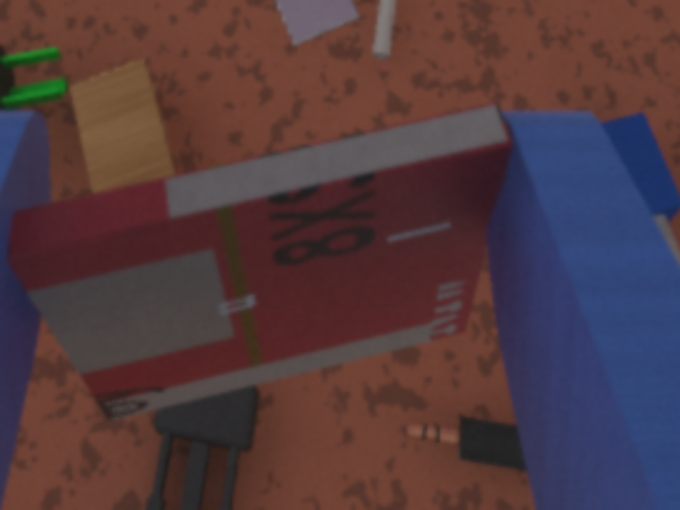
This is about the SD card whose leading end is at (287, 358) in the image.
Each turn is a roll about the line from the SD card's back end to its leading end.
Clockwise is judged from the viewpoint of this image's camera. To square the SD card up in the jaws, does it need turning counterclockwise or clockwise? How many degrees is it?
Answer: clockwise, 11 degrees
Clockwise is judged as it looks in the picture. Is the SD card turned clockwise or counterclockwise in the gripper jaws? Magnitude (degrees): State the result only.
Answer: counterclockwise, 11 degrees
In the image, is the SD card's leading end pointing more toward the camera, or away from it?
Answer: away
